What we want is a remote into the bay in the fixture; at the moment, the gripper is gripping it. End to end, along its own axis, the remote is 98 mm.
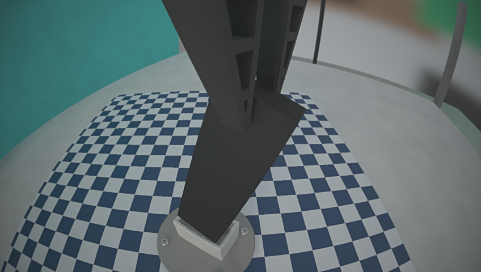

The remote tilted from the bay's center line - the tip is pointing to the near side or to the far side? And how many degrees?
Far side, 6 deg

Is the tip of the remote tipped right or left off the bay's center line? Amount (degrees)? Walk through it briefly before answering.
Tip at (202, 221)
50 mm back along its center line: (224, 177)
If it were straight, that would be at (193, 171)
The difference has a component of 29.4 px right
At about 2.0 px/mm, that's 29.4 / 2.0 = 14.7 mm
Its tail end leans asin(14.7 / 50) = 17° that way, so its tip points left
So: Left, 17 deg
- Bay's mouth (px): (205, 222)
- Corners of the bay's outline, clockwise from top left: (194, 202), (234, 223), (219, 244), (177, 220)
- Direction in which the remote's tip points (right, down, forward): [-0.35, 0.75, 0.56]
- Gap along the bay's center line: 5.6 mm
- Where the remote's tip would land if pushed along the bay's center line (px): (203, 225)
